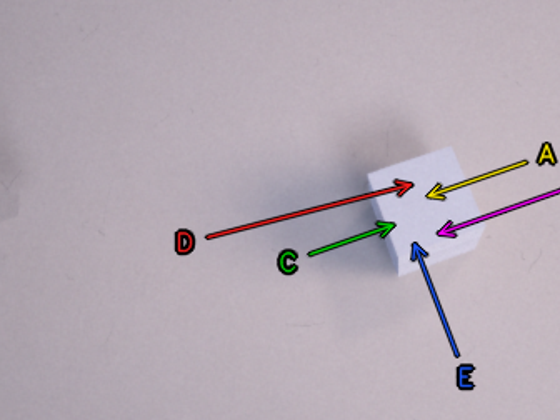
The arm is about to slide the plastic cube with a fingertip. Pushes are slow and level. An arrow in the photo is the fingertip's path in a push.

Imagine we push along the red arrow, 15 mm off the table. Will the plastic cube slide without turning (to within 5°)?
No
